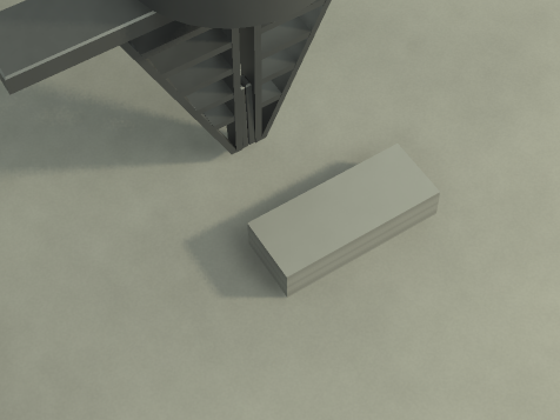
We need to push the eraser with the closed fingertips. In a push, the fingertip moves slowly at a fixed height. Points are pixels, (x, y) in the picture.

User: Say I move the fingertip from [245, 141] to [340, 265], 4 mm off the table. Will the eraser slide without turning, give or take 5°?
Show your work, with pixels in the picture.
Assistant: In the picture, it goes mostly down.
The center of mass is at [344, 218].
The push's line passes left of the center of mass.
Pushing down, left of the center of mass, turns it counterclockwise.
Answer: No
